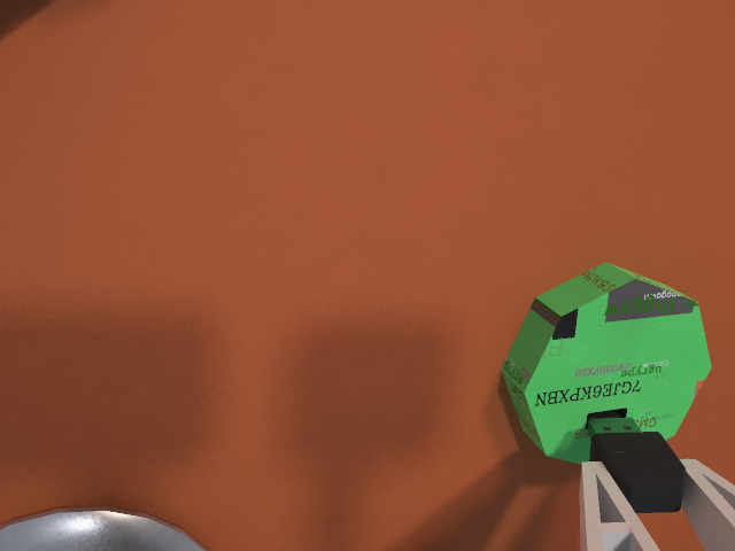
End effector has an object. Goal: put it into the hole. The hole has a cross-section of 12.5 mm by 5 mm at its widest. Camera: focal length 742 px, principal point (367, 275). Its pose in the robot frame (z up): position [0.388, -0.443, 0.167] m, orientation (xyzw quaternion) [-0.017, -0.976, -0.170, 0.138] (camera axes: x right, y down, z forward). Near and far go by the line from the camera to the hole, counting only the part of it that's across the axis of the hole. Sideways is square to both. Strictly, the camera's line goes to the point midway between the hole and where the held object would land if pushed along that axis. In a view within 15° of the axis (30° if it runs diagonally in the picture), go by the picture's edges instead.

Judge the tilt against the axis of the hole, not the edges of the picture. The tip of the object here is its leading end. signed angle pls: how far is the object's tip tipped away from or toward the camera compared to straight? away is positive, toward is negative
+12°
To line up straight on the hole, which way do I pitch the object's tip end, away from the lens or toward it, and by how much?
Toward the lens, 12°
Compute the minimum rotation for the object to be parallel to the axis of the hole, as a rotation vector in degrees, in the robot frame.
[-1, -15, 0]
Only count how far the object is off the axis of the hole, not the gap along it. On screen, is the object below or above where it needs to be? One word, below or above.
below
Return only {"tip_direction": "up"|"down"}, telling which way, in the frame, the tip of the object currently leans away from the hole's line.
{"tip_direction": "up"}
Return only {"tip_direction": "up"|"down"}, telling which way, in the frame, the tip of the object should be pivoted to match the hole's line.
{"tip_direction": "down"}
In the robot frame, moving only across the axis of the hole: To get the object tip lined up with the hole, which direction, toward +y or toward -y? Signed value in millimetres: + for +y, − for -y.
-1
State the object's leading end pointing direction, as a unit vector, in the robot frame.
[-0.27, 0.01, -0.96]
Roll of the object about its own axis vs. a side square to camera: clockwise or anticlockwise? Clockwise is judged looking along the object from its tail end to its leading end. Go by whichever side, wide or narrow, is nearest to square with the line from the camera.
clockwise
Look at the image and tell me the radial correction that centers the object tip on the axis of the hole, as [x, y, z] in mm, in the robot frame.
[0.0, -0.9, 0.0]
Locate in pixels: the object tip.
(609, 424)
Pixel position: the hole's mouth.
(606, 418)
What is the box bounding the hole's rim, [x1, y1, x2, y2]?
[585, 407, 627, 429]
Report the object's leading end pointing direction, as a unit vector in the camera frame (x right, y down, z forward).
[-0.01, -0.33, 0.94]
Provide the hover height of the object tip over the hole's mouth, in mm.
2 mm
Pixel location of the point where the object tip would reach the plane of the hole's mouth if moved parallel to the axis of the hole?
(606, 421)
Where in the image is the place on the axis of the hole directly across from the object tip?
(610, 421)
